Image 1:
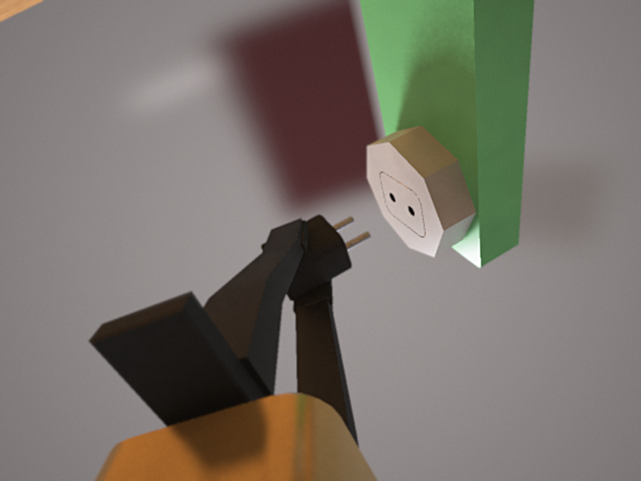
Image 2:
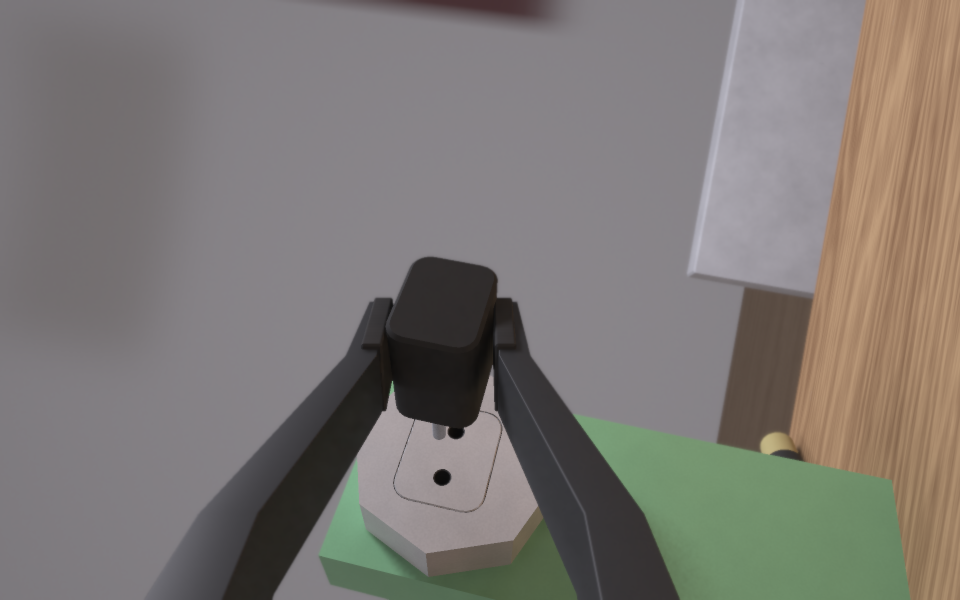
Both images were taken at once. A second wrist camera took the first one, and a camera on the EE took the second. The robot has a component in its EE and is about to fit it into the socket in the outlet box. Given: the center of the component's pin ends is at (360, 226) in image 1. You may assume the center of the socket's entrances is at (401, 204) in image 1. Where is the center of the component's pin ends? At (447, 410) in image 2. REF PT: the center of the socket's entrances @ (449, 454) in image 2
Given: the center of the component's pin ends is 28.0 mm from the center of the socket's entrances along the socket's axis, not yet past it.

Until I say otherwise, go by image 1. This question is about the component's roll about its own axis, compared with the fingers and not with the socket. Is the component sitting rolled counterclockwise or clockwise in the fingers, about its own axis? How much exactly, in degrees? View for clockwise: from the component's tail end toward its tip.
14° clockwise
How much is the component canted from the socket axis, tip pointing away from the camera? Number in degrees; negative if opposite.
0
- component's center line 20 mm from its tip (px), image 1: (330, 242)
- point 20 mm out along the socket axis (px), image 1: (372, 219)
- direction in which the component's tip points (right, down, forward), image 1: [0.87, -0.47, 0.17]
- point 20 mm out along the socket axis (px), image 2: (448, 424)
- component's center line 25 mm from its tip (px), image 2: (445, 365)
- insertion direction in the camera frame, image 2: [-0.01, 0.66, 0.75]
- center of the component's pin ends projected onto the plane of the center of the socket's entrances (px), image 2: (449, 452)
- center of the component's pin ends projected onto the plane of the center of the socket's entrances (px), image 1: (401, 204)
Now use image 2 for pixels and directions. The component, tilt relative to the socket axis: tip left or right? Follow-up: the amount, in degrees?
0°
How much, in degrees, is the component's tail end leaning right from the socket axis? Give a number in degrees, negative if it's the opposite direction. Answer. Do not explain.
0
